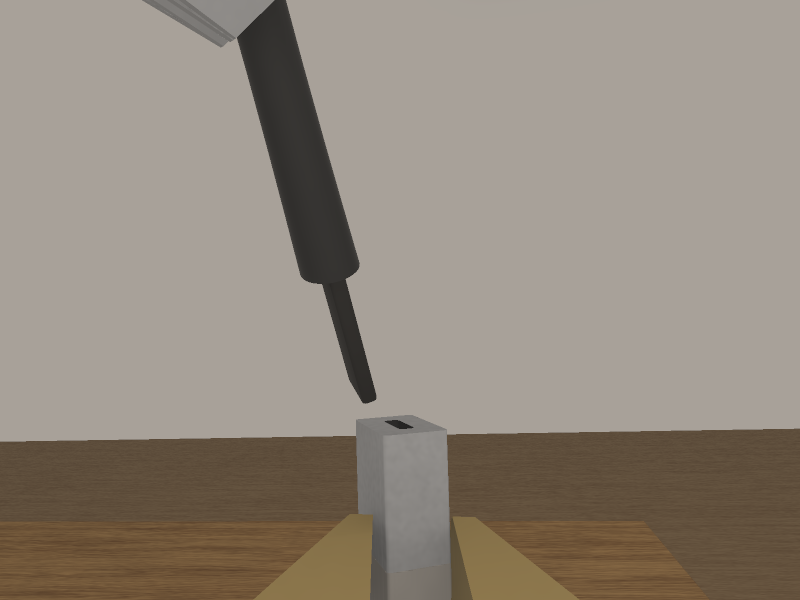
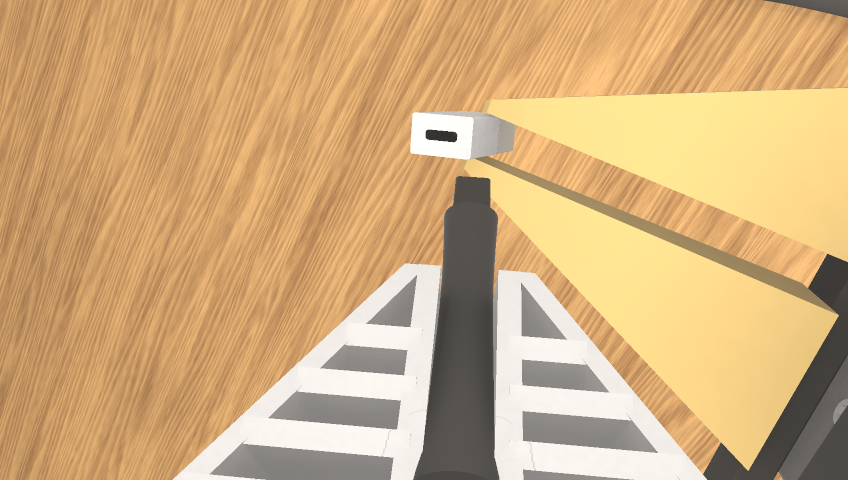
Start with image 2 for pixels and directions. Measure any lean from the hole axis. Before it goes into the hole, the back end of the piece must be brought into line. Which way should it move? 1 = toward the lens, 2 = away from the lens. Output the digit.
2
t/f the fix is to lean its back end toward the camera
false
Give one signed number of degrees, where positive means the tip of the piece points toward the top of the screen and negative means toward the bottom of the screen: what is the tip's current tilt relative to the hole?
23
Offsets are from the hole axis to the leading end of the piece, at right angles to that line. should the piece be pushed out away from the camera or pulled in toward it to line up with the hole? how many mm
pushed out away from the camera, 6.3 mm
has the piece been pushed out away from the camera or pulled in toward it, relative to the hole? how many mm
pulled in toward the camera, 6.3 mm
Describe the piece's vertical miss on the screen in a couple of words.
Too far down
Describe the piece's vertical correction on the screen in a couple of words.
Move it up
